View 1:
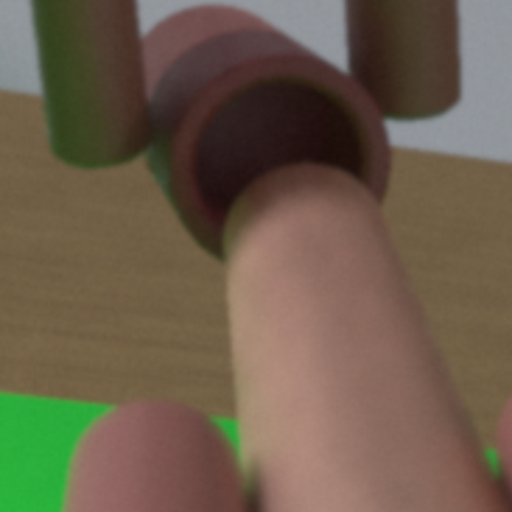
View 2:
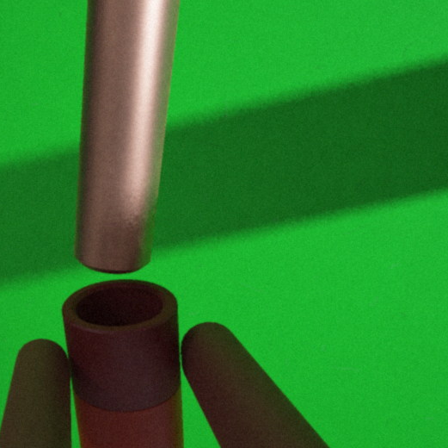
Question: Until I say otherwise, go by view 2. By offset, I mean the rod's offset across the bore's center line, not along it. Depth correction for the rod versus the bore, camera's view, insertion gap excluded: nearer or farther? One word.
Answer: nearer
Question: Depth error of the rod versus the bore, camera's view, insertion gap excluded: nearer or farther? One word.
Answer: farther
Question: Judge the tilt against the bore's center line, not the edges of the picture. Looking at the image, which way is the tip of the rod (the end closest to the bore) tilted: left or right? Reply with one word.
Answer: left
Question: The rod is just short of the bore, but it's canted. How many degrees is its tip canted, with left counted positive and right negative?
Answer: +9°
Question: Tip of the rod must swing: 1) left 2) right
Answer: 2
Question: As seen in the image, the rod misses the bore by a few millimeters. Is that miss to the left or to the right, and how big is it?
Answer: To the left, 1 mm
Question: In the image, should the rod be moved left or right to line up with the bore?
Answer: Right
